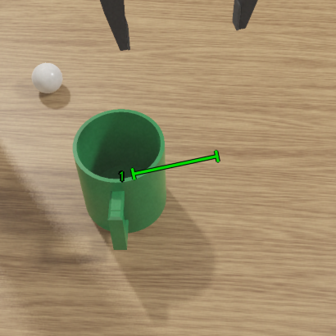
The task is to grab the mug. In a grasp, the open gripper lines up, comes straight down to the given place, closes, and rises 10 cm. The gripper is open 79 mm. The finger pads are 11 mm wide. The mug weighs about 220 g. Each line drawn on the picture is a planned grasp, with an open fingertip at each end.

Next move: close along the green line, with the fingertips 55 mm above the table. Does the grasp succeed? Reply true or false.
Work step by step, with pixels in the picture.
Open fingertips: (133, 173) and (217, 156)
Way in: clear.
The fingers overlap it by 33 mm from their tips.
Width at the pads: 5 mm
Once gripped, the pads press on it head-on.
Weight: about 220 g
Center of mass: (122, 181), 38 mm horizontally from the middle of where it's gripped
The pads can hold that.
Answer: true
